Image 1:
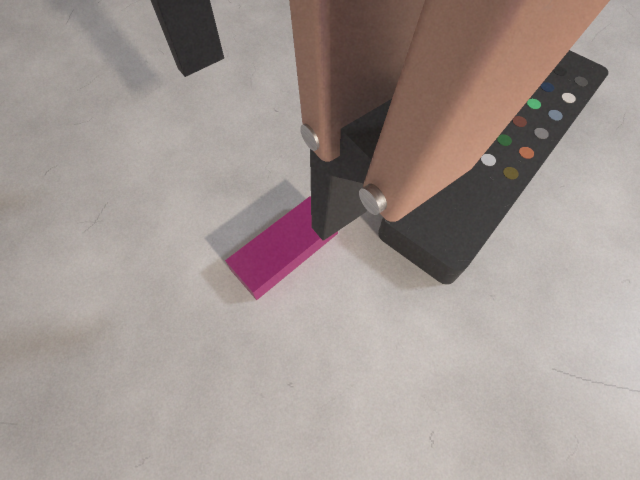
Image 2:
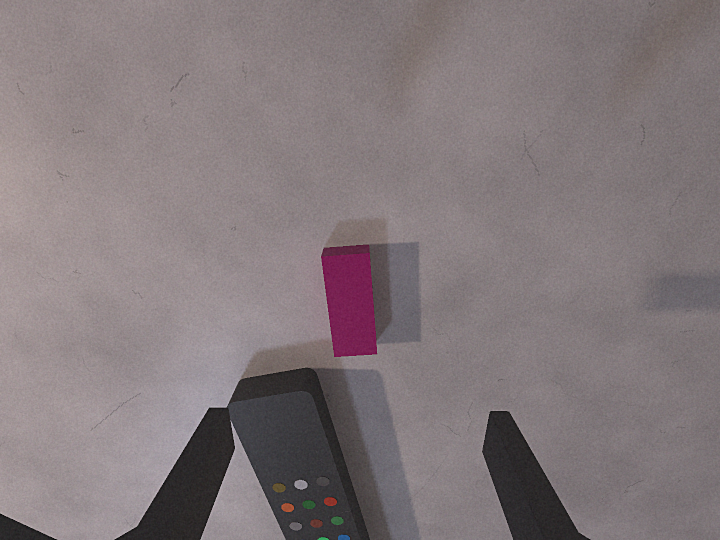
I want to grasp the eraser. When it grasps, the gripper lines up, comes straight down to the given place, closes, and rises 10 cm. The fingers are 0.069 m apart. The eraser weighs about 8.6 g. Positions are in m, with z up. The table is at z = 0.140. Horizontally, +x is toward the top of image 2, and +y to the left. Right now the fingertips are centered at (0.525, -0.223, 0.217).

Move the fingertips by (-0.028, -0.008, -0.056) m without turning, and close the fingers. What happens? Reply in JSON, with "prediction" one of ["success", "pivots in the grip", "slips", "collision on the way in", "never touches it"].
{"prediction": "never touches it"}
